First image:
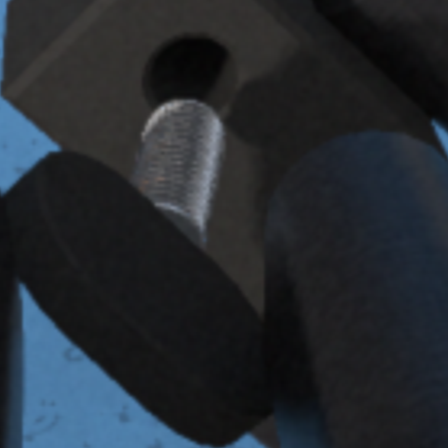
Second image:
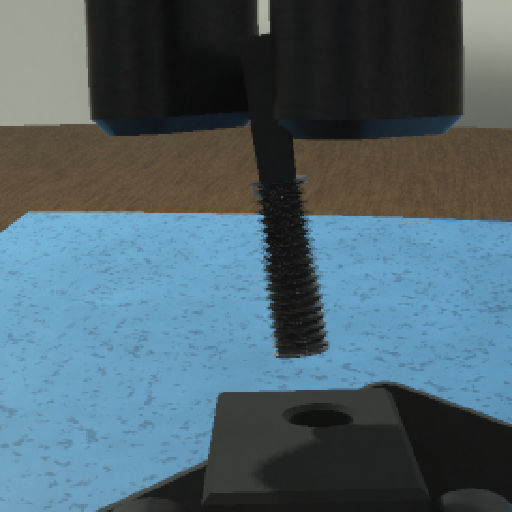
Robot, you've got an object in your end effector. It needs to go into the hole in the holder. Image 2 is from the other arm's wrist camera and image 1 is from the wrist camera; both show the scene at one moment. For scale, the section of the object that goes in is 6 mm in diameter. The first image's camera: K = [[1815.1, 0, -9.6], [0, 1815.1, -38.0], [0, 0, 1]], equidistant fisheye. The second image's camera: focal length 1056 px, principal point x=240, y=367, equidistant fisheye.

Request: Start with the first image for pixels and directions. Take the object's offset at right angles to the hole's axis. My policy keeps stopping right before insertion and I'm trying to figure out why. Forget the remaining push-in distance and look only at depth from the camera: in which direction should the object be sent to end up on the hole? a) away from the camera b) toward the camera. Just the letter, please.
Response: b
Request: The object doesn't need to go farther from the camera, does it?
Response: No, it doesn't.
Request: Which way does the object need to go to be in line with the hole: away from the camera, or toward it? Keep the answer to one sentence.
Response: It needs to go toward the camera.
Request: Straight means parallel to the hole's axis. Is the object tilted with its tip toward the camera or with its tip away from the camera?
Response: It's tilted 2° with its tip away from the camera.
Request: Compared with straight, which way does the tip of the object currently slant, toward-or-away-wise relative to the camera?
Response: Away from the camera
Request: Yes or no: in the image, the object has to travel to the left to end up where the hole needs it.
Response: No
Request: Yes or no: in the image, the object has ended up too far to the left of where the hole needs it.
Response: Yes
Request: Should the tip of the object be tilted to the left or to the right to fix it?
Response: The tip should be tilted to the left.
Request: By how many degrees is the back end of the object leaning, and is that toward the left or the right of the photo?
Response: 9°, toward the left.
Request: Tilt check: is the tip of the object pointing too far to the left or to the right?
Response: right
